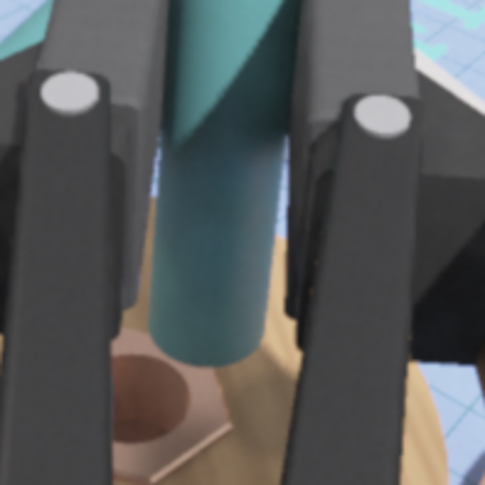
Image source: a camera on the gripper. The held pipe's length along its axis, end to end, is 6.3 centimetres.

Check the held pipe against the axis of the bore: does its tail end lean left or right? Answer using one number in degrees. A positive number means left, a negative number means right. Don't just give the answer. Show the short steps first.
Tip at (206, 324)
30 mm back along its center line: (225, 112)
If it were straight, that would be at (225, 112)
The difference has a component of 0.0 px right
At about 9.29 px/mm, that's 0.0 / 9.29 = 0.0 mm
Its tail end leans asin(0.0 / 30) = 0° that way
Answer: 0
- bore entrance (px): (131, 397)
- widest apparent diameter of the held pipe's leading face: 117 px
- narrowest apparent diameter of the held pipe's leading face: 84 px
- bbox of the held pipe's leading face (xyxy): [147, 283, 265, 368]
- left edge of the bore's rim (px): (72, 394)
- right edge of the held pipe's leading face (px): (265, 327)
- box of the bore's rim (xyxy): [72, 353, 190, 443]
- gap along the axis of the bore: 10.7 mm
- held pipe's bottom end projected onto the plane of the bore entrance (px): (200, 392)
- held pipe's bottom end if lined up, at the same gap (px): (135, 328)
